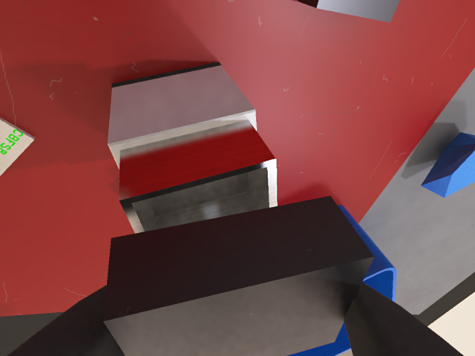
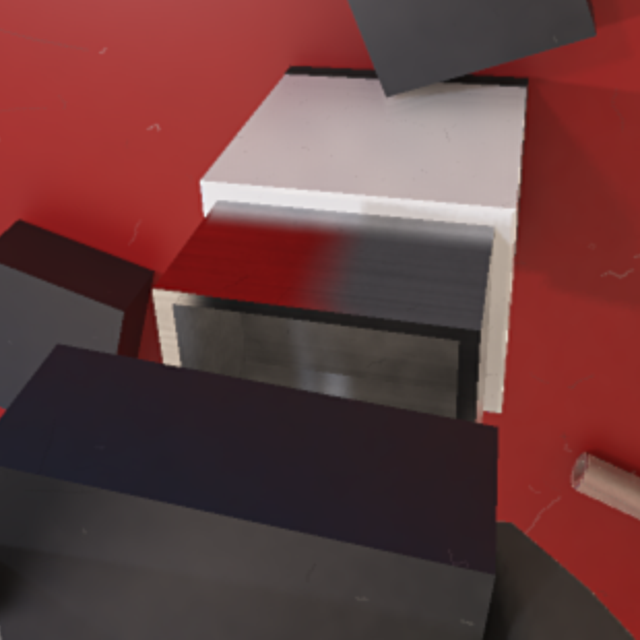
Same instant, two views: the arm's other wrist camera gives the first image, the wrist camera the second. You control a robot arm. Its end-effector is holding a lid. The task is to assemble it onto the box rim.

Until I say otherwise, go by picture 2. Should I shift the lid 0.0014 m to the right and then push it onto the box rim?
No. Tilt the lid's rear end 2.1° to the left, pivoting on its leading end. Roll it 4.9° anticlockwise, as seen from its rear end. Then make that move, and push it straight on.
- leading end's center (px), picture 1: [230, 265]
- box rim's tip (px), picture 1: [210, 220]
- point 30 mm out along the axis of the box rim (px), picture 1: [238, 311]
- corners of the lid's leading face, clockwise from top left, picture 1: [111, 236], [330, 194], [307, 284], [149, 323]
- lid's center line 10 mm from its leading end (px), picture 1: [239, 301]
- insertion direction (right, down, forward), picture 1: [-0.28, -0.60, 0.75]
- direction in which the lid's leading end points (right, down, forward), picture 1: [-0.24, -0.62, 0.75]
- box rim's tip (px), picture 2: [313, 408]
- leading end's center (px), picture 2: [264, 509]
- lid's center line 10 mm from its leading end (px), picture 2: [240, 583]
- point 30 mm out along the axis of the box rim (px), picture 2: [241, 608]
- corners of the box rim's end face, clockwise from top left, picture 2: [152, 289], [481, 330], [470, 523], [179, 470]
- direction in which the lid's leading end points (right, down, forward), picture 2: [0.22, -0.42, 0.88]
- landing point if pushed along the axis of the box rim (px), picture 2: [303, 405]
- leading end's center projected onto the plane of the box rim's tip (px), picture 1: [215, 219]

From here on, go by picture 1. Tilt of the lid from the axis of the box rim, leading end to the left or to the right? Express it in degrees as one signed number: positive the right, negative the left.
2.6

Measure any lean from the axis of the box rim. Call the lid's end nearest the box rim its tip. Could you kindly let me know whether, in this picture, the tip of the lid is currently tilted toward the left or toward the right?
The tip is tilted toward the right.
